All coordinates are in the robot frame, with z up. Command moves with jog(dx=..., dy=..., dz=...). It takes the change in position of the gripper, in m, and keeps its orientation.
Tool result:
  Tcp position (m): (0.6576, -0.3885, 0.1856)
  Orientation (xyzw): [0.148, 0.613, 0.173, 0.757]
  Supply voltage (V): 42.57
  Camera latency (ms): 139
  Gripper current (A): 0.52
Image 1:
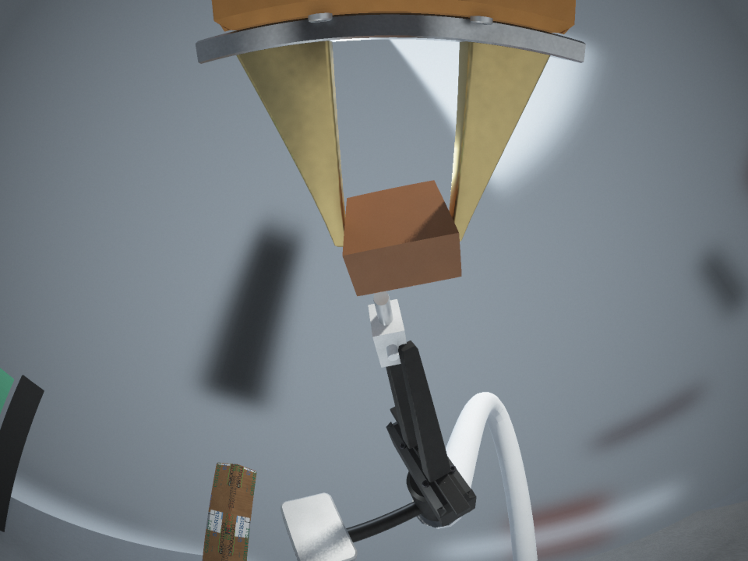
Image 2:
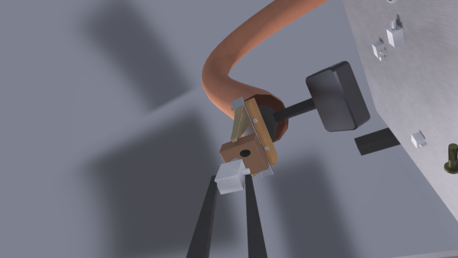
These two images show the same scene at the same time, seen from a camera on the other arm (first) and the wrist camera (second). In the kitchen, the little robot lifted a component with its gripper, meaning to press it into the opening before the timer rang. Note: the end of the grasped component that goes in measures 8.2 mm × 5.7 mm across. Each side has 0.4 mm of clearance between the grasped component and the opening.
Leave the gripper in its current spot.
jog(dx=0.0000, dy=0.0000, dz=0.0000)

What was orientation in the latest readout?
[0.148, 0.613, 0.173, 0.757]
